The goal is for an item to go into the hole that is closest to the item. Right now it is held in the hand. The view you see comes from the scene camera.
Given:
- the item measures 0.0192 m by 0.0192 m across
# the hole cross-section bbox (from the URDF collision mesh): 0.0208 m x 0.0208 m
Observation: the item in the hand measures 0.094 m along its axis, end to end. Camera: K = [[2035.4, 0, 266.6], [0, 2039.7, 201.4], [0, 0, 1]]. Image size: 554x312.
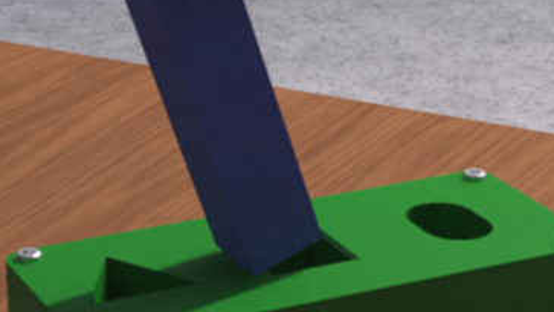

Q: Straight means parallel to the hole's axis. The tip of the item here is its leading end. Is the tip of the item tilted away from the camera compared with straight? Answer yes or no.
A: yes
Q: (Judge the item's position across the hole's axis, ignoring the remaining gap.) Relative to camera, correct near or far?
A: Far
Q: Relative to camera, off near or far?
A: Near
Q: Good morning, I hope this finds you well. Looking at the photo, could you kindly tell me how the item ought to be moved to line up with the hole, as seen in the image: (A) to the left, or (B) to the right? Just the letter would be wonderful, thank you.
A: B
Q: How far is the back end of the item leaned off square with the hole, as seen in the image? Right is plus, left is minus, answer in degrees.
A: -16.1°
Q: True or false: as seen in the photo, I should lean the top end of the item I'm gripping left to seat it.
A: False
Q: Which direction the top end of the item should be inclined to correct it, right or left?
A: It should be inclined to the right.
